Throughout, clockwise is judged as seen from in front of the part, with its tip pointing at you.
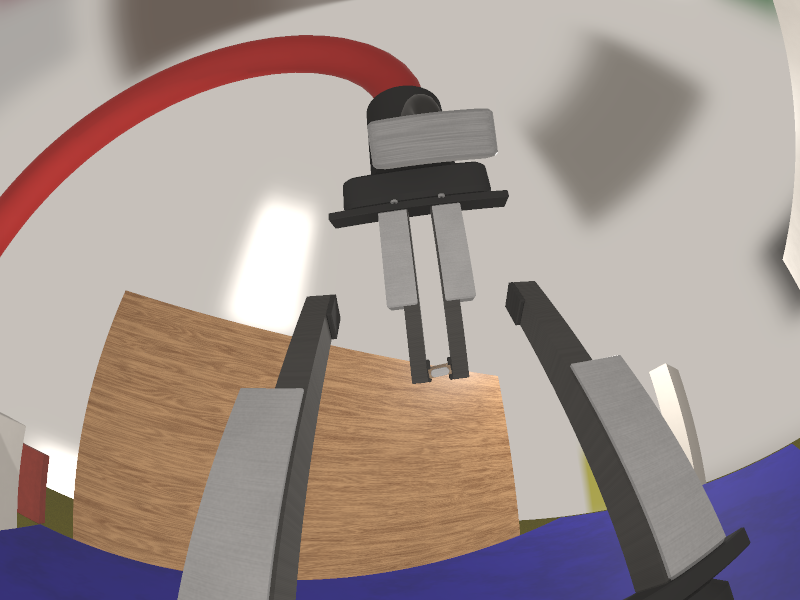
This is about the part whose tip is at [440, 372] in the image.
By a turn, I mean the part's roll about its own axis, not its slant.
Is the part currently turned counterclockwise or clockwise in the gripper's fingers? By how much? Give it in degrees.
counterclockwise, 6°
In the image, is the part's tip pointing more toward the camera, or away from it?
toward
